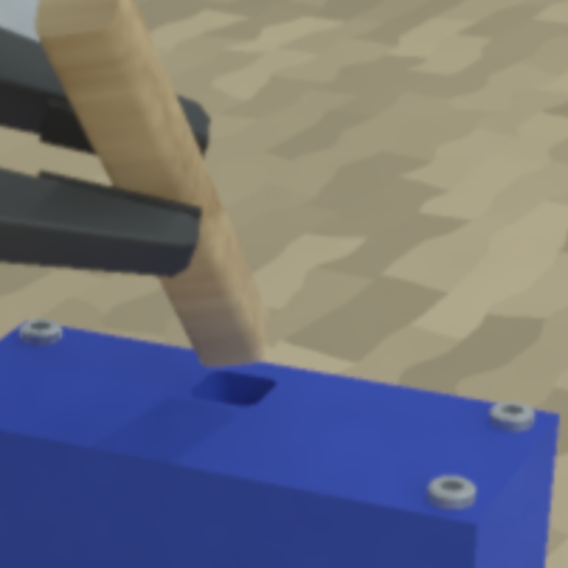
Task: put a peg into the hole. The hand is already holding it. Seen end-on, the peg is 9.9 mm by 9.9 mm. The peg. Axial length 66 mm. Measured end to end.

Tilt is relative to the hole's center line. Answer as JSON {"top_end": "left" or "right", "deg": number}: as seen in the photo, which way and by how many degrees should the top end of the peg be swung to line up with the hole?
{"top_end": "right", "deg": 15}
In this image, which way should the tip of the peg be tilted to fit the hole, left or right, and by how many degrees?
Left, 15 degrees
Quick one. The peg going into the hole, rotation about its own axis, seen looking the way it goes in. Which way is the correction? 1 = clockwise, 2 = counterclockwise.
1
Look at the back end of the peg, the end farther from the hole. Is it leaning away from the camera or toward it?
Toward it
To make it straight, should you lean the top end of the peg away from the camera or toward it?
away
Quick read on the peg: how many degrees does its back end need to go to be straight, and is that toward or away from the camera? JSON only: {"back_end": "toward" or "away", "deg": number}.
{"back_end": "away", "deg": 32}
